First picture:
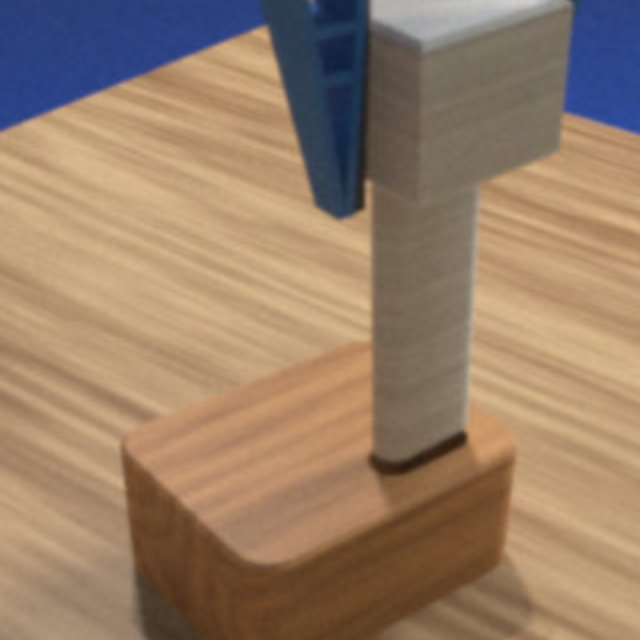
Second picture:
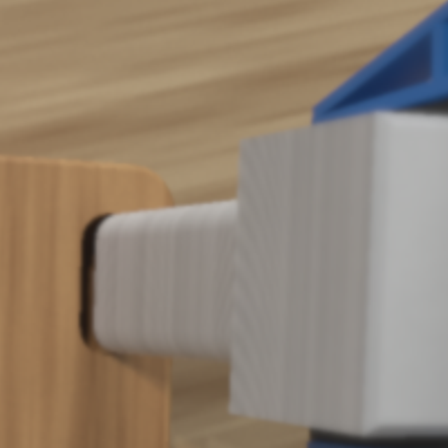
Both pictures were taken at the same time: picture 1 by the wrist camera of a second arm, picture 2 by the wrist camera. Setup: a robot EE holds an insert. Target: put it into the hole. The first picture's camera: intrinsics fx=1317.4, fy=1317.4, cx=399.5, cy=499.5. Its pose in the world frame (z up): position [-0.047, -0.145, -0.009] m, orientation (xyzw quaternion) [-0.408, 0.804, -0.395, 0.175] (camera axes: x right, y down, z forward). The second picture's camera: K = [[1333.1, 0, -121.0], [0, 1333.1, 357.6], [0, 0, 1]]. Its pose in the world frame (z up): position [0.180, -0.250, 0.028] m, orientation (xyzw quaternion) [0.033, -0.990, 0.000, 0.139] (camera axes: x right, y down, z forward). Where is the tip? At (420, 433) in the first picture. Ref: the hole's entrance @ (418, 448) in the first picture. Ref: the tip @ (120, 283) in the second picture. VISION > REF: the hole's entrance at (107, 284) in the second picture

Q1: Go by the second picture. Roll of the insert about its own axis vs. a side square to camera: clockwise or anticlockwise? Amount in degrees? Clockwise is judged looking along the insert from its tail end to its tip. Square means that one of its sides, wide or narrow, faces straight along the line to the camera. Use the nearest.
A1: 2° clockwise

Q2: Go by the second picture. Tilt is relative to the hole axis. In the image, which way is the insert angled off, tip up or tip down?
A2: Tip up
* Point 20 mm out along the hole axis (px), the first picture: (424, 351)
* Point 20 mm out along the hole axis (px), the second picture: (175, 277)
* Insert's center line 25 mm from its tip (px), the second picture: (210, 282)
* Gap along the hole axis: 3.4 mm
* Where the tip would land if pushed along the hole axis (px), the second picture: (109, 284)
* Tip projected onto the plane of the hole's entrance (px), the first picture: (419, 449)
